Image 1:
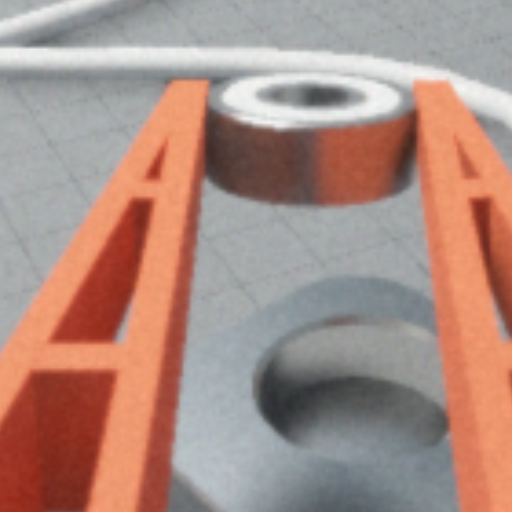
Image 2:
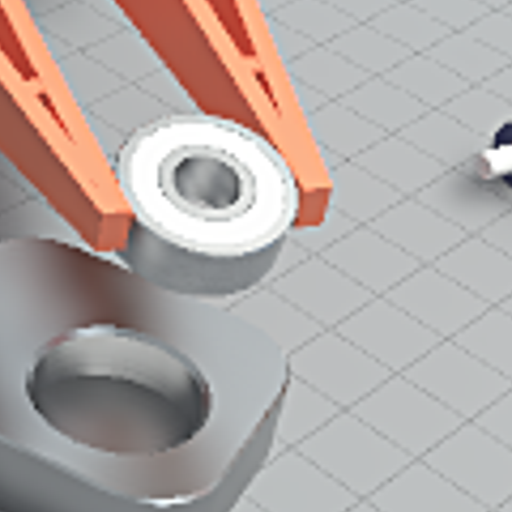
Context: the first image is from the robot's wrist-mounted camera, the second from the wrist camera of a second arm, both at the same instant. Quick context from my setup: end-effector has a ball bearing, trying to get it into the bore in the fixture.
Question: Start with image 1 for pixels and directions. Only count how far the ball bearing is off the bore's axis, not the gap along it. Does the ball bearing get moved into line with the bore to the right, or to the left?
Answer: right
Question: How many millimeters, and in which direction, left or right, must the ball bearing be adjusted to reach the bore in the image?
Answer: 6 mm, right
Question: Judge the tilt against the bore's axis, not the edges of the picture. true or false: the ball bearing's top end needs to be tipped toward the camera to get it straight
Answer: true
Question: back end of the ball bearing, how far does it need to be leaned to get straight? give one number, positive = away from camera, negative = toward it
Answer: -13°
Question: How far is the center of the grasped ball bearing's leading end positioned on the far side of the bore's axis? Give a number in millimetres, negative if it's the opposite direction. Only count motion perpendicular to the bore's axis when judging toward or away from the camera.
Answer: 0
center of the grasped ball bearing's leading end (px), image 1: (310, 171)
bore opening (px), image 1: (361, 383)
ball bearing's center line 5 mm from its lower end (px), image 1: (311, 127)
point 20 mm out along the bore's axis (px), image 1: (362, 232)
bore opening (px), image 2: (117, 388)
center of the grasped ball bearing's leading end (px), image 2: (191, 224)
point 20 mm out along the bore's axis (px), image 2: (140, 276)
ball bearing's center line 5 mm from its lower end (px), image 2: (200, 199)
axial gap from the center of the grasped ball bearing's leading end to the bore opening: 28 mm
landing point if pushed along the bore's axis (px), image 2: (156, 382)
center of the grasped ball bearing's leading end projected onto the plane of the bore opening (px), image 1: (311, 384)
